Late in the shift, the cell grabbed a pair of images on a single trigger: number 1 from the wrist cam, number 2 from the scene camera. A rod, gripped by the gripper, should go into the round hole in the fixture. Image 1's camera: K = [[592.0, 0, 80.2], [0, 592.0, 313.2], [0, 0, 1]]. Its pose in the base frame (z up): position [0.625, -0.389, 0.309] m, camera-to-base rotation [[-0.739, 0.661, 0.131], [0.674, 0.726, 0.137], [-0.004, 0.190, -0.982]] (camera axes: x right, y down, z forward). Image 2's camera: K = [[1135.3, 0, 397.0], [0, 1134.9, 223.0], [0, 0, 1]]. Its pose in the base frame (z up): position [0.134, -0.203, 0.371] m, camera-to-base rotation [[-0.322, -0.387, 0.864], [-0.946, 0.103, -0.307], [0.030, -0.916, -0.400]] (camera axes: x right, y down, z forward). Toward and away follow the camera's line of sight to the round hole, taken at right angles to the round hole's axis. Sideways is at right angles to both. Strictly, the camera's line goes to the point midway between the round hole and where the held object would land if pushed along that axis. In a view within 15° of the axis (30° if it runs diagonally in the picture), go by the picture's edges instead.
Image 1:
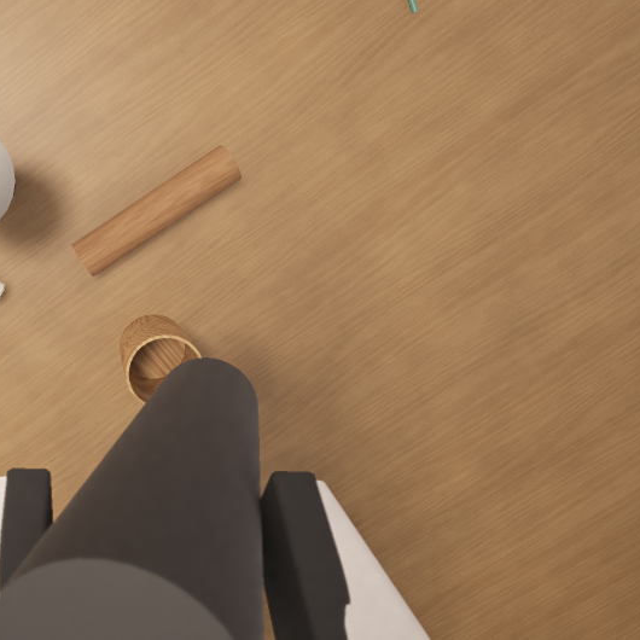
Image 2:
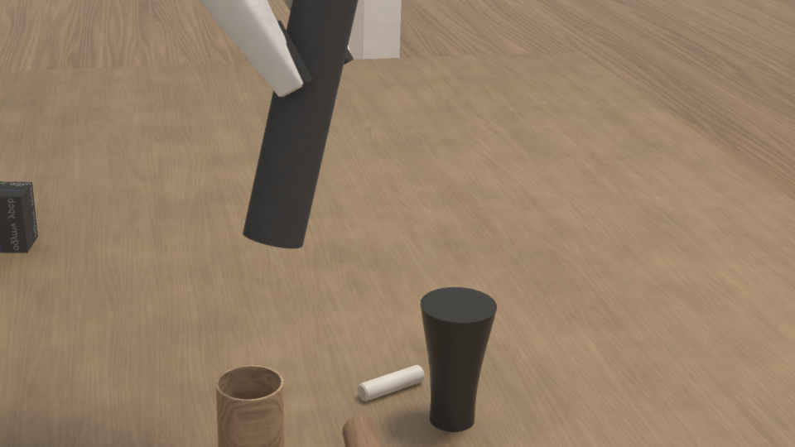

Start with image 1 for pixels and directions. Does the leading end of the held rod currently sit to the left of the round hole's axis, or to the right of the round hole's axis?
right

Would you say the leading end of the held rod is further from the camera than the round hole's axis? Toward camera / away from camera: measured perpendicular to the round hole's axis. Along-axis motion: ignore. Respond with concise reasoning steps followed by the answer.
Image 1: tip at (206, 406), round hole at (165, 373)
Image 2: tip at (272, 239), round hole at (249, 382)
Let g be the gap along the axis, d the offset away from image 1's camera, and s the offset to the right in image 1
s ≈ 7.7 mm
In image 1 it looks 14.4 mm out along the axis: 0.32 g + 0.95 d - 0.04 s = 14.4
In image 2 it looks 70.1 mm out along the axis: 0.85 g + 0.03 d - 0.52 s = 70.1
Solving: g = 87.7 mm, d = -14.1 mm
=> no

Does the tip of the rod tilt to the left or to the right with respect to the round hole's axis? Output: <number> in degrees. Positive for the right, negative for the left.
11

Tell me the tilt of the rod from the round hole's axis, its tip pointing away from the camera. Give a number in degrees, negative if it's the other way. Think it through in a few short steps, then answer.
Tip at (206, 406)
50 mm back along its center line: (189, 458)
If it were straight, that would be at (252, 483)
The difference has a component of 45.1 px nearer to the camera
At about 4.14 px/mm, that's 45.1 / 4.14 = 10.9 mm
Its tail end leans asin(10.9 / 50) = 13° that way, so its tip points further from the camera
=> 13
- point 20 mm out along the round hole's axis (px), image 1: (171, 387)
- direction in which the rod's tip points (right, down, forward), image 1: [0.28, -0.08, 0.96]
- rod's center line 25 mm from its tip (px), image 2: (283, 191)
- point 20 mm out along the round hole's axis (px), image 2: (249, 349)
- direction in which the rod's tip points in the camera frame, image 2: [-0.23, 0.96, 0.18]
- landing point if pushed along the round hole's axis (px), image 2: (275, 389)
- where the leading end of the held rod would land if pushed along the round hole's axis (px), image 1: (166, 340)

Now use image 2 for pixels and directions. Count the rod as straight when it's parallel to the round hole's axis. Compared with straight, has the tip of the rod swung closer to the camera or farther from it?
closer

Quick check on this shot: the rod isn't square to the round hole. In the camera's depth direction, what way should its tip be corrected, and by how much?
Away from the camera, 11°
